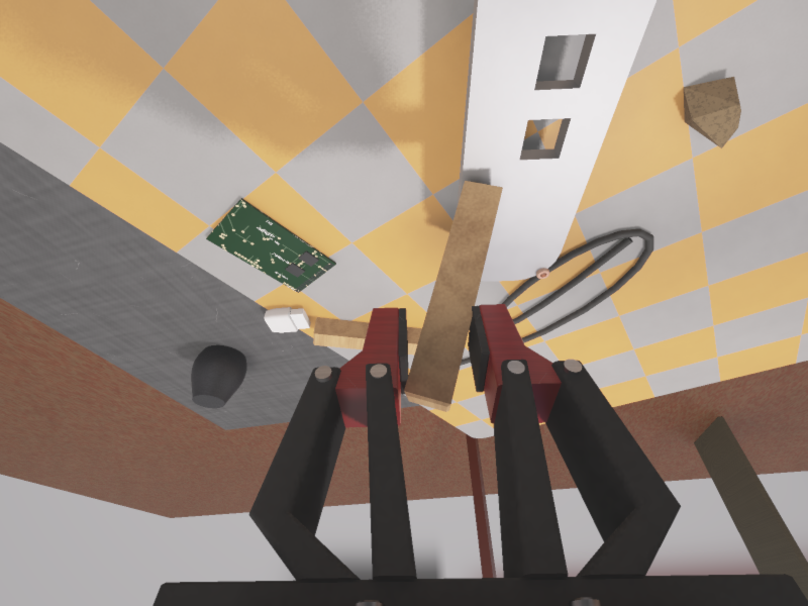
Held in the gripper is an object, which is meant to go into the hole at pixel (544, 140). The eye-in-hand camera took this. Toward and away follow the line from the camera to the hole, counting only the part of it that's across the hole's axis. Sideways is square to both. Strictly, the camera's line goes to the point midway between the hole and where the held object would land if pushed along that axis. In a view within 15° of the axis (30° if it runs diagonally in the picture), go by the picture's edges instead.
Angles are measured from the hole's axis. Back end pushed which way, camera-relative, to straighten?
Toward the camera.
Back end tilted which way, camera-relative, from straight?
Away from the camera.
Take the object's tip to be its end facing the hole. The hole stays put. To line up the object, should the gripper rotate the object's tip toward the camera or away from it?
Rotate the tip 8° away from the camera.
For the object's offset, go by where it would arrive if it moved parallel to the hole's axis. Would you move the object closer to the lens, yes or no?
Yes
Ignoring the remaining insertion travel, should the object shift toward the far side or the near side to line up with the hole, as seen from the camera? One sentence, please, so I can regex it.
It should shift toward the near side.
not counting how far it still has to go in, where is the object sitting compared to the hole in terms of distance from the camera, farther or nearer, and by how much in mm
farther, 8.2 mm
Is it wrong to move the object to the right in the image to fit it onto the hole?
No
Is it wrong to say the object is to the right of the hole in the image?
Yes
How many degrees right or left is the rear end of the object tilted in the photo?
24° left.
